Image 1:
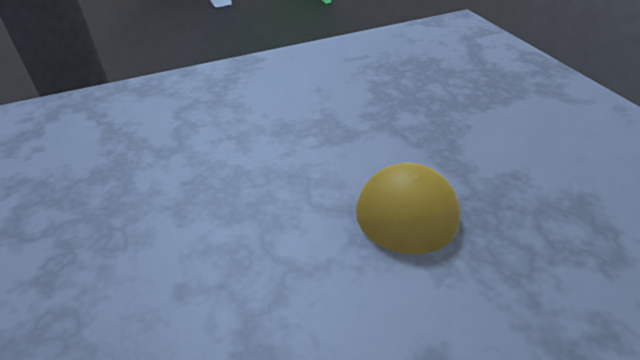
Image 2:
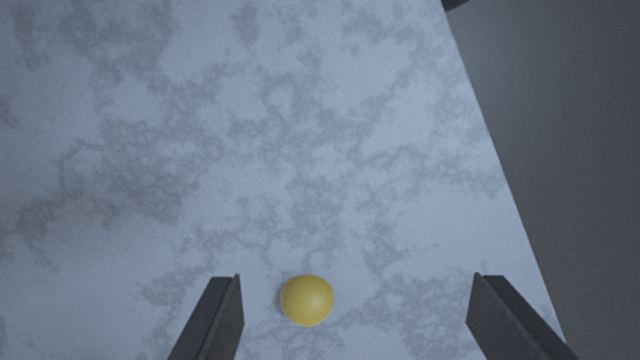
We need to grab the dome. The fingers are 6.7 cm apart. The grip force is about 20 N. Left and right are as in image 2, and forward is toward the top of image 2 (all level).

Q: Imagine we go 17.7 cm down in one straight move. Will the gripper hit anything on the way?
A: No
